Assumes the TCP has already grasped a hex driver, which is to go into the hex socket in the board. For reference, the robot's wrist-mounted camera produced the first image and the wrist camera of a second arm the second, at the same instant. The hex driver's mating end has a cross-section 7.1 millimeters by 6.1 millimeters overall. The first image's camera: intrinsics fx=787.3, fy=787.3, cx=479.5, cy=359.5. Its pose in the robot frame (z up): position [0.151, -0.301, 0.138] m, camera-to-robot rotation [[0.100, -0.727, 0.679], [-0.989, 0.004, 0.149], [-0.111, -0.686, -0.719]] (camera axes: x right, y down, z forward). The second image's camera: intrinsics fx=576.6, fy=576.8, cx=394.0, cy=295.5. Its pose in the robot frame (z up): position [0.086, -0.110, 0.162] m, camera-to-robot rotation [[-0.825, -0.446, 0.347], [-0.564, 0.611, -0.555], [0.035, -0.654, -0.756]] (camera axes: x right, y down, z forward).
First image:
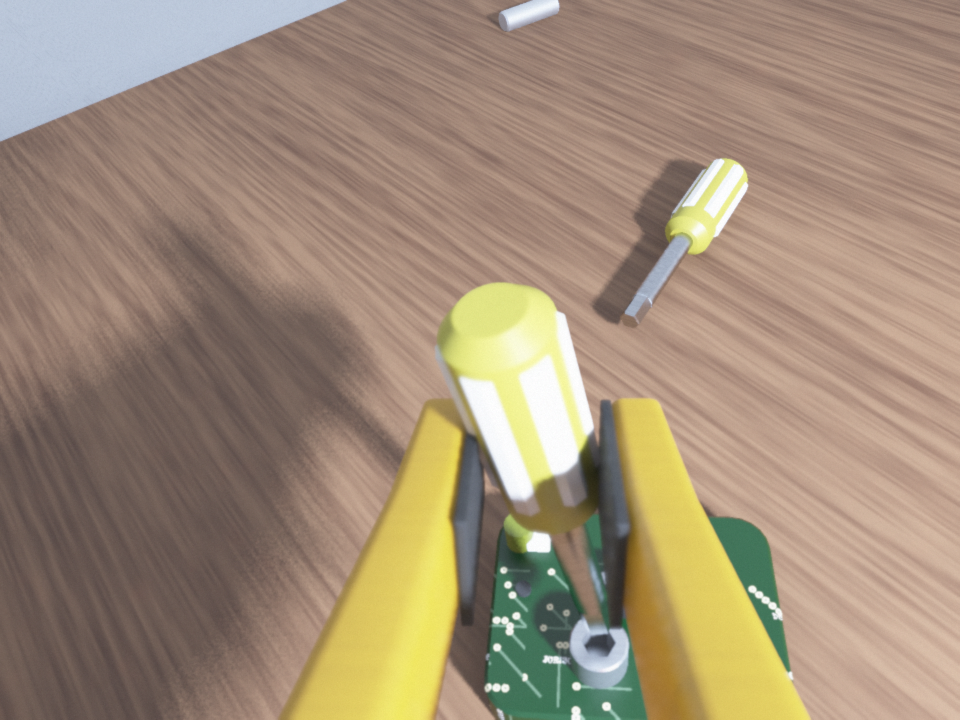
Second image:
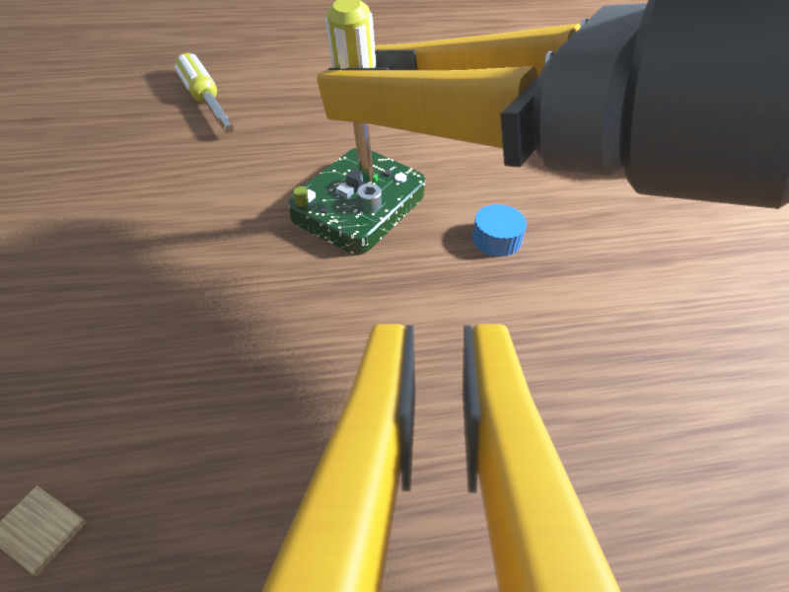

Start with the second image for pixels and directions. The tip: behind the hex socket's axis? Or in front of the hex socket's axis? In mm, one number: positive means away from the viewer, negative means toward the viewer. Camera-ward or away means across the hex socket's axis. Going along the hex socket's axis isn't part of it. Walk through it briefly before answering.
The second image: tip at (367, 178), hex socket at (369, 190)
The first image: tip at (598, 620), hex socket at (598, 642)
Let g be the gap along the axis, d the offset away from the second image's camera, and s the offset to the right in the second image
s ≈ -1.1 mm
In the second image it looks 6.1 mm out along the axis: 0.78 g + 0.63 d = 6.1
In the first image it looks 0.1 mm across the axis (right is positive): 0.81 d + 0.59 s = 0.1
Solving: g = 7.1 mm, d = 0.9 mm
Final answer: 0.9

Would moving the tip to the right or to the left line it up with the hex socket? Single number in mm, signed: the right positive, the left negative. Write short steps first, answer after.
Tip at (367, 178), hex socket at (369, 190)
Gap along the axis ≈ 7.2 mm
Pushed straight in, it lands at (367, 189)
Its miss has a component of 2.1 px to the left
Scale that way ≈ 1.94 px/mm
Offset = 2.1 / 1.94 = 1.1 mm
Final answer: 1.1

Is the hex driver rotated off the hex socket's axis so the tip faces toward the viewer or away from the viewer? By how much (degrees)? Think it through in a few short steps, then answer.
Tip at (367, 178)
50 mm back along its center line: (357, 95)
If it were straight, that would be at (367, 86)
The difference has a component of 7.6 px toward the viewer
At about 1.2 px/mm, that's 7.6 / 1.2 = 6.3 mm
Its top leans asin(6.3 / 50) = 7° that way, so its tip points away from the viewer
Final answer: 7° away

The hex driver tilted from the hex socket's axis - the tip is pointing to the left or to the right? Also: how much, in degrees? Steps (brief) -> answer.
Tip at (367, 178)
50 mm back along its center line: (357, 95)
If it were straight, that would be at (367, 86)
The difference has a component of 9.4 px to the left
At about 2.29 px/mm, that's 9.4 / 2.29 = 4.1 mm
Its top leans asin(4.1 / 50) = 5° that way, so its tip points to the right
Final answer: 5° right
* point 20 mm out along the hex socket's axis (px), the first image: (598, 598)
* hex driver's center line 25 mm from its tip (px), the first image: (578, 561)
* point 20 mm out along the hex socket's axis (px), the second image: (369, 158)
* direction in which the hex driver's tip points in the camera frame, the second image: [0.04, 0.55, 0.83]
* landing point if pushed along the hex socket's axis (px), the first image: (598, 635)
